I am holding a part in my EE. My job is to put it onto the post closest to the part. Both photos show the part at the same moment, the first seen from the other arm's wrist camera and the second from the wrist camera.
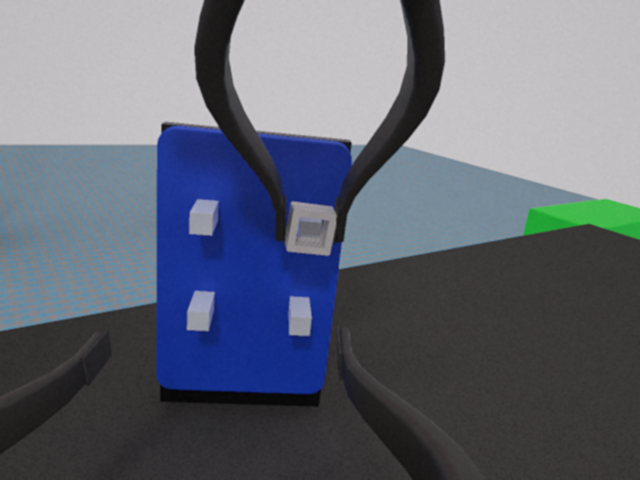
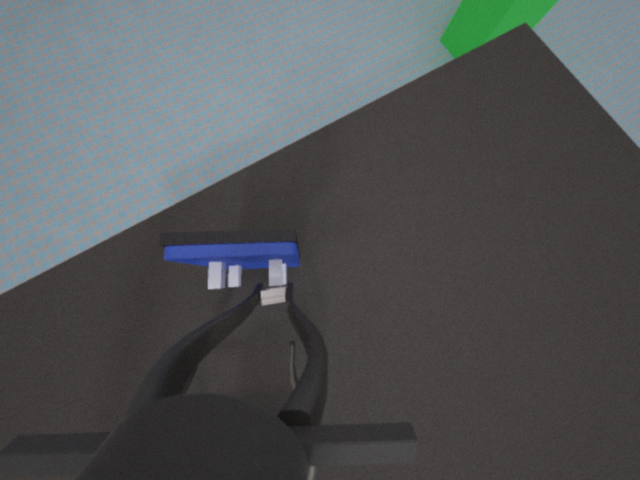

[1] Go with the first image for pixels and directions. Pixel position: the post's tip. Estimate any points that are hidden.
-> (310, 232)

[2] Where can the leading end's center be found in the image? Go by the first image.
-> (308, 224)

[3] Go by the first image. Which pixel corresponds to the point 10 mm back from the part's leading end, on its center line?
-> (311, 232)

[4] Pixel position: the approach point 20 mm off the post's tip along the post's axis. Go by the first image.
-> (313, 248)

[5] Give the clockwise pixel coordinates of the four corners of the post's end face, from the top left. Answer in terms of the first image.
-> (300, 220), (322, 222), (319, 243), (298, 241)

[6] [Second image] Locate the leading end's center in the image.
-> (273, 288)

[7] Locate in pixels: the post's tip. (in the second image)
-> (276, 285)

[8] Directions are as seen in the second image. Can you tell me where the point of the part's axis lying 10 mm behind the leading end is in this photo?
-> (275, 301)

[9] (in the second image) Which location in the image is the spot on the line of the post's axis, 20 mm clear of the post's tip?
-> (276, 310)

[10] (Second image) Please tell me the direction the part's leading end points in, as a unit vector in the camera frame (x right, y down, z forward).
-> [-0.14, -0.98, 0.15]

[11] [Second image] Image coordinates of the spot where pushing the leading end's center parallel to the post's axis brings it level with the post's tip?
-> (273, 285)

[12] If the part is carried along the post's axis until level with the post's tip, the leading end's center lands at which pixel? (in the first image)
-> (308, 222)

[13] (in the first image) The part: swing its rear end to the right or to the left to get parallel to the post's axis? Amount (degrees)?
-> Left, 4.7 deg

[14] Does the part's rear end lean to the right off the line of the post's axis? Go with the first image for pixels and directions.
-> Yes

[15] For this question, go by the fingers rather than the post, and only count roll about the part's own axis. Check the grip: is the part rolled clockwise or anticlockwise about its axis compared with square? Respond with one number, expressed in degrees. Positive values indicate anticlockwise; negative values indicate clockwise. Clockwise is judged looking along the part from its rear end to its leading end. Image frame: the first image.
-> -8.2

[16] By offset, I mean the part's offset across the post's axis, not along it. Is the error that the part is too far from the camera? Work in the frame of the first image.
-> No

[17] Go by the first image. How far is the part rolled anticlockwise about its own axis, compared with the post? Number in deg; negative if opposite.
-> -4.3

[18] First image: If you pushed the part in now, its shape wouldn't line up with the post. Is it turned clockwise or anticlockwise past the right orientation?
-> It's turned clockwise past it.
